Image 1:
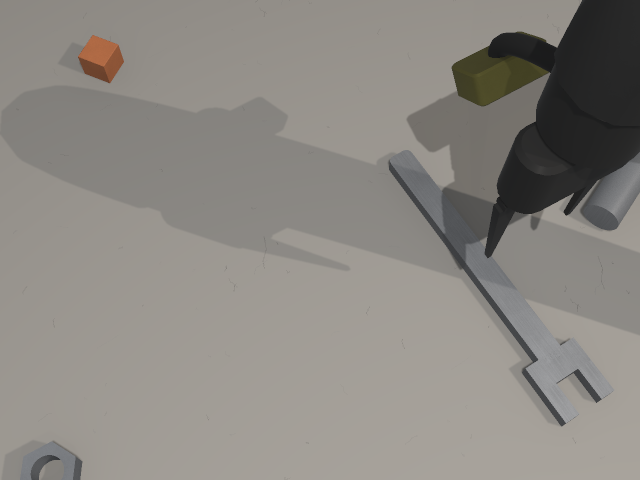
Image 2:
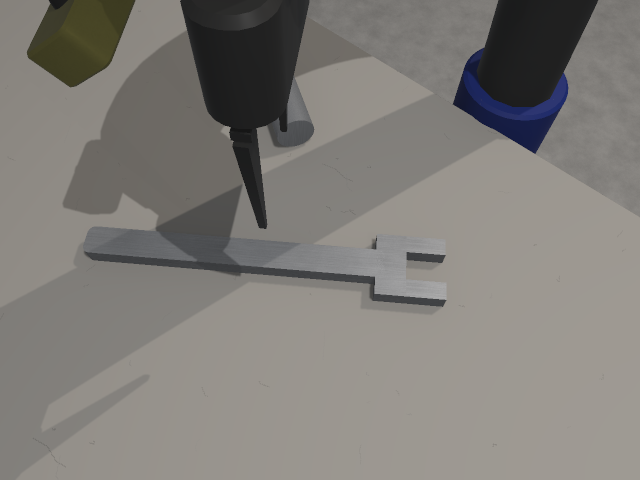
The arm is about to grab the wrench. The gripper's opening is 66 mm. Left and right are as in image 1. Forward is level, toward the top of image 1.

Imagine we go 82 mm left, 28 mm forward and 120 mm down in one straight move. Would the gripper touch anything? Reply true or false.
true
